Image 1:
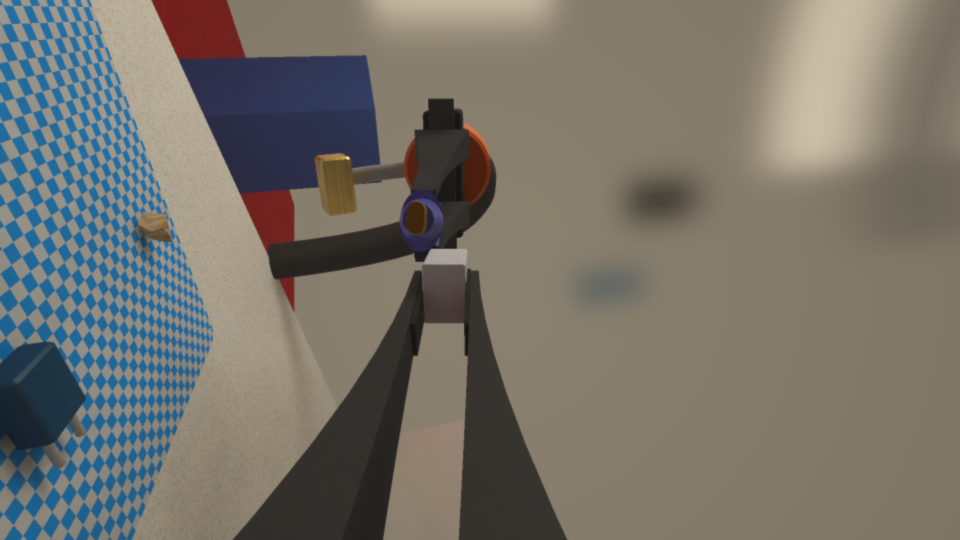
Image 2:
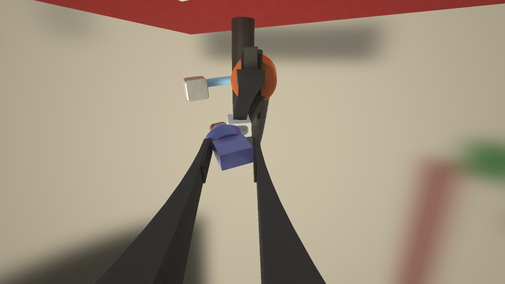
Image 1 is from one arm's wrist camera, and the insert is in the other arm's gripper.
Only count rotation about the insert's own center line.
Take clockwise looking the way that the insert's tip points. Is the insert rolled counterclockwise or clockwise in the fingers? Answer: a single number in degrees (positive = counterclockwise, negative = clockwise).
+3

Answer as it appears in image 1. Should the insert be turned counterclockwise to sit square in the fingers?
Yes
